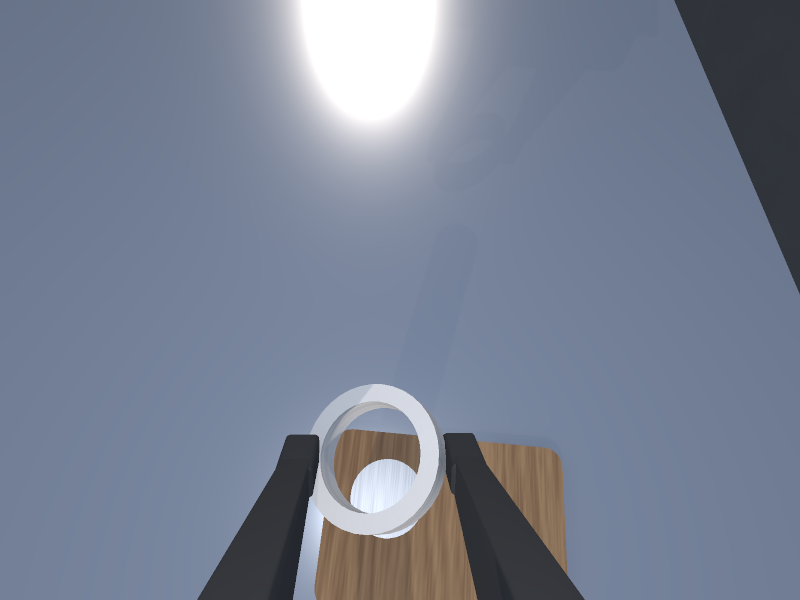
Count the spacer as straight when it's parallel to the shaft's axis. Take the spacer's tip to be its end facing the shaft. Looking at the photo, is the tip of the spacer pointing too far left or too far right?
It's pointing too far right.
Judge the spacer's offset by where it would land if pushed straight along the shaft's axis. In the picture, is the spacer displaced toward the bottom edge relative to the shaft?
No
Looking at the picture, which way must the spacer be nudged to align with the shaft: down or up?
Down
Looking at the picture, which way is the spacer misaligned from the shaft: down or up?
Up
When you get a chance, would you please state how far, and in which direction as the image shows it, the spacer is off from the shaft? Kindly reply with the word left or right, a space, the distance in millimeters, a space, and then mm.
left 2 mm
